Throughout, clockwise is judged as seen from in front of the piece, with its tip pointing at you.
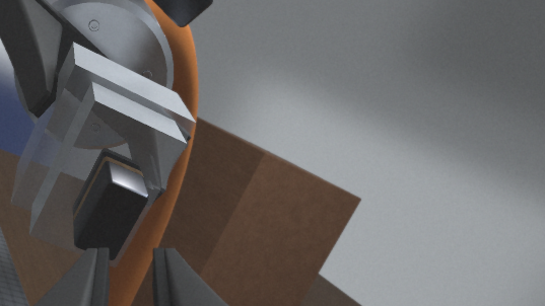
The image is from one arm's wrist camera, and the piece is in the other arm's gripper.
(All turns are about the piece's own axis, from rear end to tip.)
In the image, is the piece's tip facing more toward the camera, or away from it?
Toward
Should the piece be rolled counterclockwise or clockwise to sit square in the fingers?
Clockwise
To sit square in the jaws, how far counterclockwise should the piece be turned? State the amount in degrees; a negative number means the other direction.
-16.4
